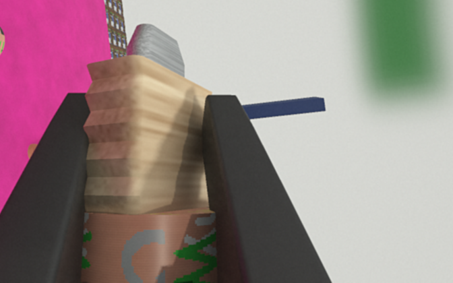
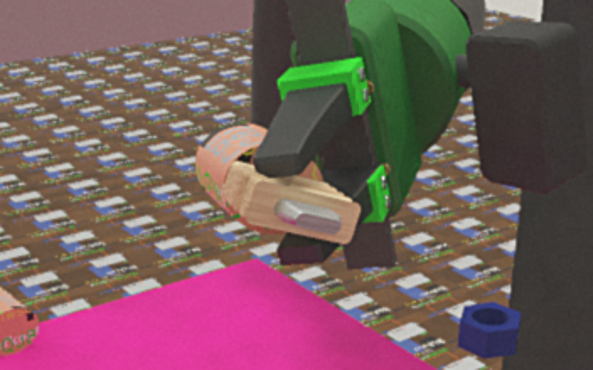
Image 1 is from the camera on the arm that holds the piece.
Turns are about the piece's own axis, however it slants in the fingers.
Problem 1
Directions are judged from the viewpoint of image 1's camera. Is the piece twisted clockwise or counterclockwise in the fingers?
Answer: counterclockwise
